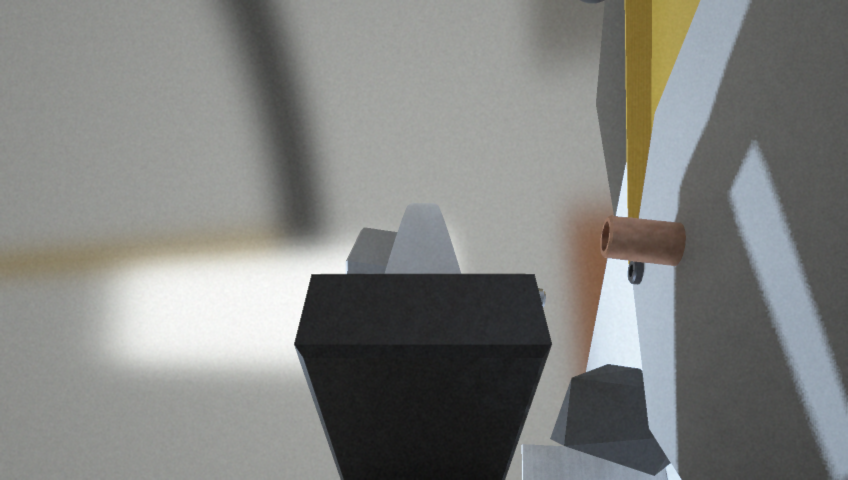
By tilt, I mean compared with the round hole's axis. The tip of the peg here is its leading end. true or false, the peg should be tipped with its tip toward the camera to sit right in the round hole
true

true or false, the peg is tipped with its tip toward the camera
false

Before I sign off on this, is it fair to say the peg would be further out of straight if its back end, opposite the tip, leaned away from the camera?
No

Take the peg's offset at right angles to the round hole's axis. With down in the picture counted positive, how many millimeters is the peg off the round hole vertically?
14.4 mm

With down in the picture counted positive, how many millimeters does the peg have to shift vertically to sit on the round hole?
-14.4 mm

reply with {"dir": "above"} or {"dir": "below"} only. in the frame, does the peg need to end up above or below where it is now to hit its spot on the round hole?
{"dir": "above"}

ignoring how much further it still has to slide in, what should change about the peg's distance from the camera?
make it closer

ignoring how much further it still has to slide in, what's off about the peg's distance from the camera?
it's too far
